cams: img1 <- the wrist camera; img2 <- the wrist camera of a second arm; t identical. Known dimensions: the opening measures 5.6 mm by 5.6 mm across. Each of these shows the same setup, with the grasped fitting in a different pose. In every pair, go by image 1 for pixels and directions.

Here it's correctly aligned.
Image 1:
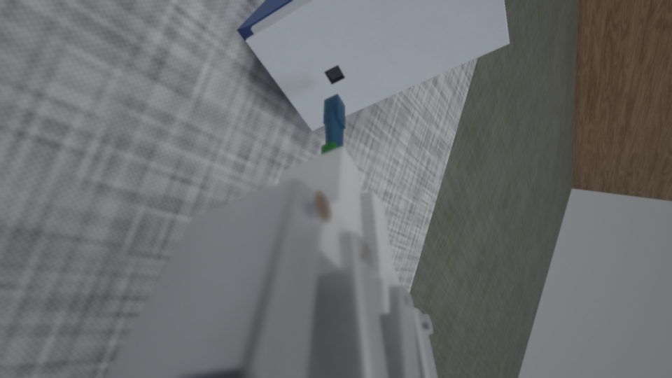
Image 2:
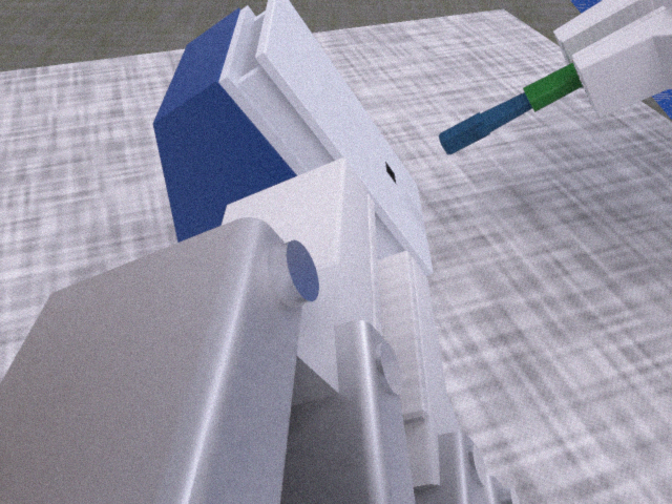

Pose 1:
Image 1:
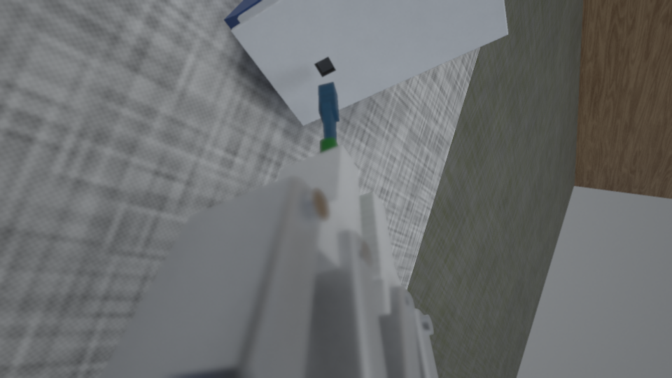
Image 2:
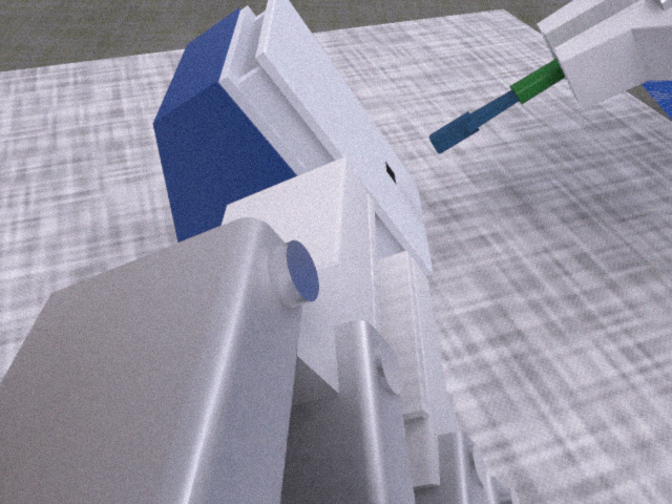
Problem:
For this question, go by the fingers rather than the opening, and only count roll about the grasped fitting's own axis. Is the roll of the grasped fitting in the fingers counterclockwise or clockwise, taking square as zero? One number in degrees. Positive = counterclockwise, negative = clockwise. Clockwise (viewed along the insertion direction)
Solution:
-14
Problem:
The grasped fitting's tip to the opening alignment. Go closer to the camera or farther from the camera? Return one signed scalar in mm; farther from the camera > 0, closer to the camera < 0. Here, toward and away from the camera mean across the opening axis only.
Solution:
0.8
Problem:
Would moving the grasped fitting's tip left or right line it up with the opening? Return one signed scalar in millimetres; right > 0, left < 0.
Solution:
-1.4
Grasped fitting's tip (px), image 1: (327, 88)
